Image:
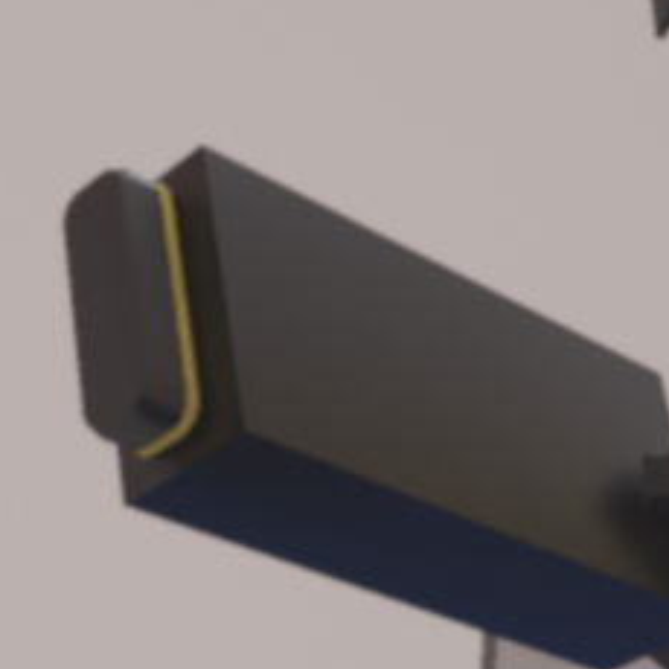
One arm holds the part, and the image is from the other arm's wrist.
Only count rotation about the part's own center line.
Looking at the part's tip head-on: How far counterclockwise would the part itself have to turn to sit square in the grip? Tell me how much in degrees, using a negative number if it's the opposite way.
-18
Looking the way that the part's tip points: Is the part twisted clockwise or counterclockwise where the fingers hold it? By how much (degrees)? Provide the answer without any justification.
Clockwise, 18°
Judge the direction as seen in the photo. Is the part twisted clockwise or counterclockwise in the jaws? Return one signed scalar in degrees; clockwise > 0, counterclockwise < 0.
-18
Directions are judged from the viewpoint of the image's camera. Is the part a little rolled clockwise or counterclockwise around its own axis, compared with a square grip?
Counterclockwise
